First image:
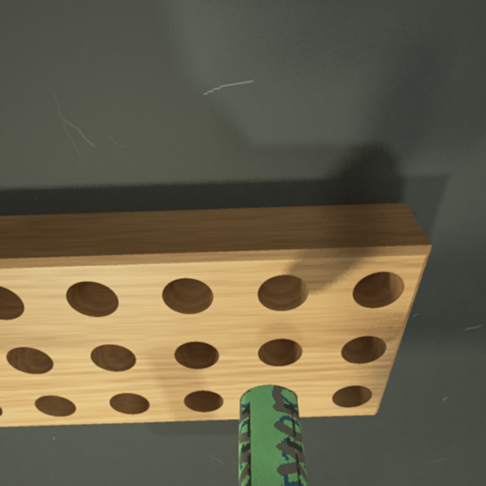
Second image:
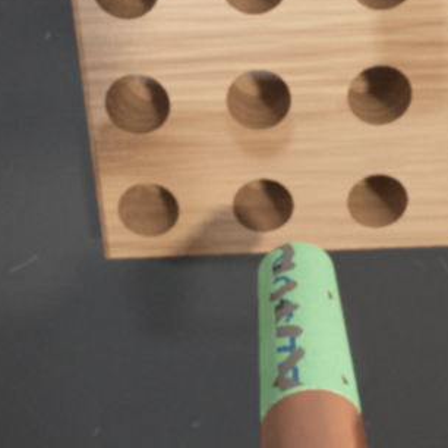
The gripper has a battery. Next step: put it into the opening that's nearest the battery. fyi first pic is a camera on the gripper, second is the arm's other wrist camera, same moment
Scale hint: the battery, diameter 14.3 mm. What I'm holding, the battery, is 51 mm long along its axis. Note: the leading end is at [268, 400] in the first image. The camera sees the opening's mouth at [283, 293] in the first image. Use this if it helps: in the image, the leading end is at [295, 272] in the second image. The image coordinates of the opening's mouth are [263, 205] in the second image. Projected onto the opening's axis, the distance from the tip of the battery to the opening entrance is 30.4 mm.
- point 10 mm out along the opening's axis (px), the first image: [286, 319]
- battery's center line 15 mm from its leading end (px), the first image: [271, 463]
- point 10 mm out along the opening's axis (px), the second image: [263, 232]
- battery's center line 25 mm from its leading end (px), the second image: [308, 398]
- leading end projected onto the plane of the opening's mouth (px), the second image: [288, 181]
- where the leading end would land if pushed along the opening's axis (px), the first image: [261, 309]

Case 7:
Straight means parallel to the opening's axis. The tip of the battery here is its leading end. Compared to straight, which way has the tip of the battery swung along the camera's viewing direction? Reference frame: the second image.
Toward the camera

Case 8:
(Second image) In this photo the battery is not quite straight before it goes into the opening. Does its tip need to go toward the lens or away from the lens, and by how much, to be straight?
Away from the lens, 2°

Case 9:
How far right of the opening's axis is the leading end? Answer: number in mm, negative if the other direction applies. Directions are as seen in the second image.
+6

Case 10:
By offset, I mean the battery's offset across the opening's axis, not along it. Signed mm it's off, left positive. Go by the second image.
-6 mm

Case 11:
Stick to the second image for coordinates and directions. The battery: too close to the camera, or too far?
Too close

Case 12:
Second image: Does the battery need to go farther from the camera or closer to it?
Farther from the camera, by 6 mm.

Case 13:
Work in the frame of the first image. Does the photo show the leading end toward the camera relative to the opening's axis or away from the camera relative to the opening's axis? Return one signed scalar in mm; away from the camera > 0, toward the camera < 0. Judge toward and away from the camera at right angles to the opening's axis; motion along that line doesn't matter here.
+6

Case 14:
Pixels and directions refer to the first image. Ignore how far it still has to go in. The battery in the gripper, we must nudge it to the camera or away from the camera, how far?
To the camera, 6 mm.
